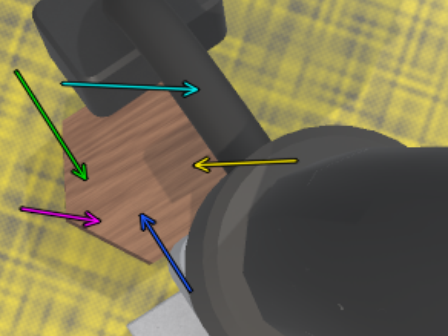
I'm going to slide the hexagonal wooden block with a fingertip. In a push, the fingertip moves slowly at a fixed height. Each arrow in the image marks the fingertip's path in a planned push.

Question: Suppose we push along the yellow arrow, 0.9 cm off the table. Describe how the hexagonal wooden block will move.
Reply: It slides along with almost no turn.

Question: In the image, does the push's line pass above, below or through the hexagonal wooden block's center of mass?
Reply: Through it

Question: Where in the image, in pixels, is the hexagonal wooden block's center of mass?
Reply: [146, 168]

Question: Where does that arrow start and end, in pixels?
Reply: From [296, 160] to [195, 165]
